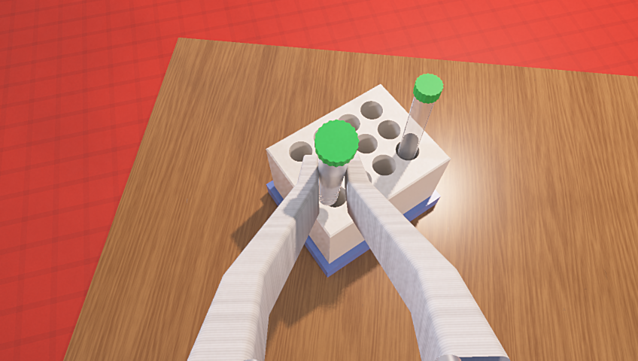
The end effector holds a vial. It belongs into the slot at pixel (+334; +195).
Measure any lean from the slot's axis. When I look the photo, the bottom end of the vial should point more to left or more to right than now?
right
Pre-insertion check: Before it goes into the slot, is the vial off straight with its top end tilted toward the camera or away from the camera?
Its top end is tilted 16° toward the camera.
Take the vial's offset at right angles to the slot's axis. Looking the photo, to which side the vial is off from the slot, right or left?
Left
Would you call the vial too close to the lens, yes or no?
Yes
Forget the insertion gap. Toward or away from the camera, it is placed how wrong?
Too much toward the camera
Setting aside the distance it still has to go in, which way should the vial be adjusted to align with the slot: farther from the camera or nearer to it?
Farther
